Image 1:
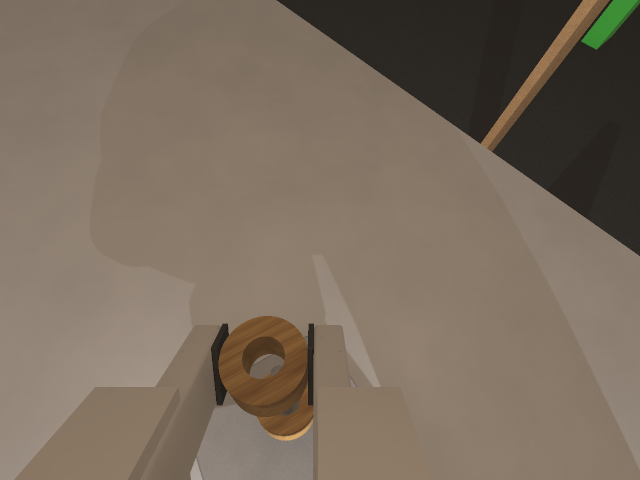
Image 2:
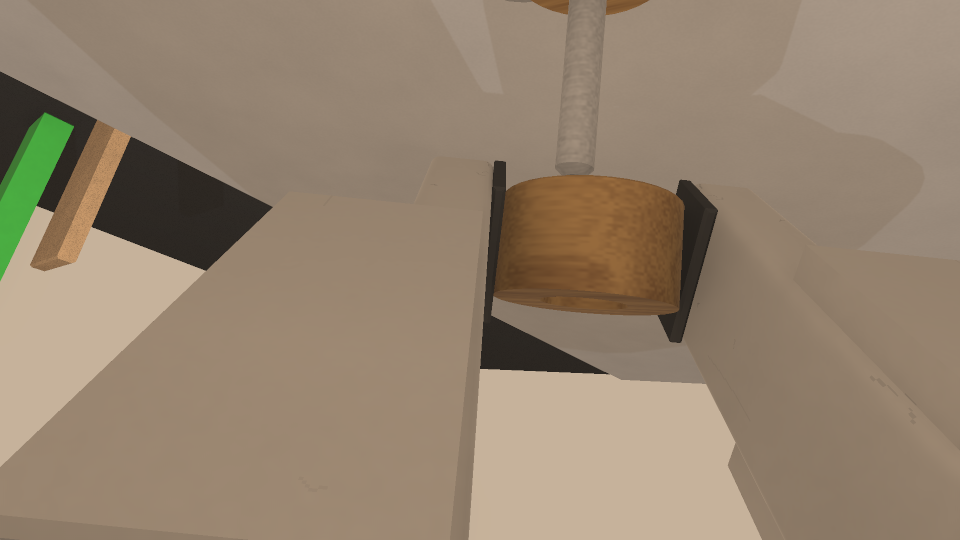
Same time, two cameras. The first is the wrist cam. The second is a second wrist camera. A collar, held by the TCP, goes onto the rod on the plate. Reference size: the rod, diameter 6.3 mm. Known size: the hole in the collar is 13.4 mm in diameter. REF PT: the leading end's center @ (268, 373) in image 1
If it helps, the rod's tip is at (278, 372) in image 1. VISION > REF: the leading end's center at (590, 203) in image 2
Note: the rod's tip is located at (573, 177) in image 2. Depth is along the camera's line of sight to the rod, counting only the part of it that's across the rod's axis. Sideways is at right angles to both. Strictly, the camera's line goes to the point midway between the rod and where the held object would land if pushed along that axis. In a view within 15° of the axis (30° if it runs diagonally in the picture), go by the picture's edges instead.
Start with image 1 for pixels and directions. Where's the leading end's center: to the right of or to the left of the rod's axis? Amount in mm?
3 mm left

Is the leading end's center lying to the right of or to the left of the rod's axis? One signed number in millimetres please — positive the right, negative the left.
-3

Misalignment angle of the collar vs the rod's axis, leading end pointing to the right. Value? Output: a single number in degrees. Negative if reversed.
0

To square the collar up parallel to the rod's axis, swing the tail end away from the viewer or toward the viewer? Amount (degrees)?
0°
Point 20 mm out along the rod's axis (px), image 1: (272, 352)
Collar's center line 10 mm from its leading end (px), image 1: (265, 363)
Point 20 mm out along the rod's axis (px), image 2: (564, 300)
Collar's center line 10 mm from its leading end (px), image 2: (586, 265)
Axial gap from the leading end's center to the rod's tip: 4 mm
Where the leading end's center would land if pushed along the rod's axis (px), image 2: (592, 176)
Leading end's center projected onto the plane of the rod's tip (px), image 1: (270, 376)
